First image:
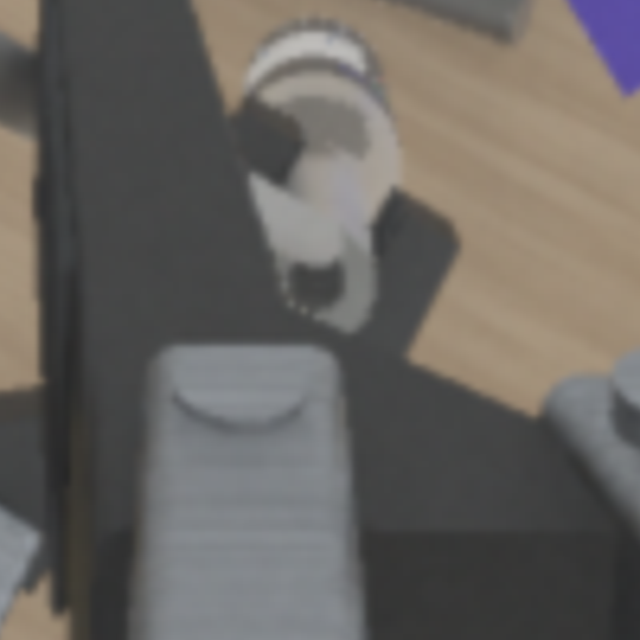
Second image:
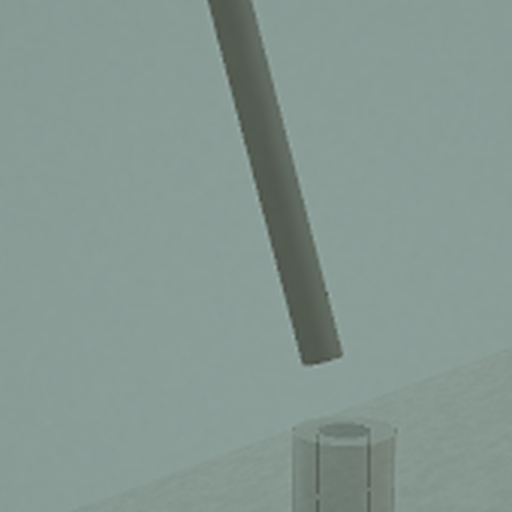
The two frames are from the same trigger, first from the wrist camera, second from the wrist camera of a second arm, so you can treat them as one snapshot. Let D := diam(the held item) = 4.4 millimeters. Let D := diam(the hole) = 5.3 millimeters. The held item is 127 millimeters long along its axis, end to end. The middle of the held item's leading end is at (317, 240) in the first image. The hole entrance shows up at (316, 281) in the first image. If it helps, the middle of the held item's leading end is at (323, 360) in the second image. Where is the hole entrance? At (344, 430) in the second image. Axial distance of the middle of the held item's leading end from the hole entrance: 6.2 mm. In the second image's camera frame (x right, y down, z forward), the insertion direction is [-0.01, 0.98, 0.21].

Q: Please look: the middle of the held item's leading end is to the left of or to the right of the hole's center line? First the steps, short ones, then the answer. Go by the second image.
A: Tip at (323, 360), hole at (344, 430)
Gap along the axis ≈ 6.2 mm
Pushed straight in, it lands at (322, 419)
Its miss has a component of 22.3 px to the left
Scale that way ≈ 9.82 px/mm
Offset = 22.3 / 9.82 = 2.3 mm
So: left
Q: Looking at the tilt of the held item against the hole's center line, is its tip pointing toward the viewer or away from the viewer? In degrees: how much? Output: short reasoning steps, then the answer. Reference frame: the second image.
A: If it were straight, the held item would be seen about 77° from end-on
It's seen about 85° from end-on
Its back end leans 85 - 77 = 8° away from the viewer, so its tip points toward the viewer
So: toward, 8 deg
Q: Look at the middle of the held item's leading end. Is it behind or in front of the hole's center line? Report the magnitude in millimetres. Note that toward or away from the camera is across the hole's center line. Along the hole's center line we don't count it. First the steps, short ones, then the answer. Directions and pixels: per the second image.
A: Tip at (323, 360), hole at (344, 430)
Gap along the axis ≈ 6.2 mm
Pushed straight in, it lands at (322, 419)
Its miss has a component of 10.9 px away from the viewer
Scale that way ≈ 2.74 px/mm
Offset = 10.9 / 2.74 = 4.0 mm
So: behind, 4.0 mm
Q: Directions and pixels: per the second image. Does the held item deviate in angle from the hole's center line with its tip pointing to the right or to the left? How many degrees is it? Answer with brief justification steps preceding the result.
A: Tip at (323, 360)
30 mm back along its center line: (248, 73)
If it were straight, that would be at (327, 60)
The difference has a component of 80.2 px to the left
At about 10.1 px/mm, that's 80.2 / 10.1 = 7.9 mm
Its back end leans asin(7.9 / 30) = 15° that way, so its tip points to the right
So: right, 15 deg
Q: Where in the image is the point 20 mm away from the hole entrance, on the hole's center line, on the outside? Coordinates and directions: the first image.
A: (316, 330)
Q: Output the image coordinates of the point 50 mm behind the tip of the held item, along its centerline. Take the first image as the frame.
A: (199, 180)
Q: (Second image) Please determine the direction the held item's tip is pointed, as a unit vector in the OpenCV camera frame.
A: [0.25, 0.97, 0.07]
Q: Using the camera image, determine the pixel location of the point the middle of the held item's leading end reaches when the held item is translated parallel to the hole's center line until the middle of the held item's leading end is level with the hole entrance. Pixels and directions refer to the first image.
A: (317, 227)
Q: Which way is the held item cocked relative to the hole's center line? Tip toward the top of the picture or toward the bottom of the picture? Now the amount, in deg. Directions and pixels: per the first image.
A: down, 14 deg
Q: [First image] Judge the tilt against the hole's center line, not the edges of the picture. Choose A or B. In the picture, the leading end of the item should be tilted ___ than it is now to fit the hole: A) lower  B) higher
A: B
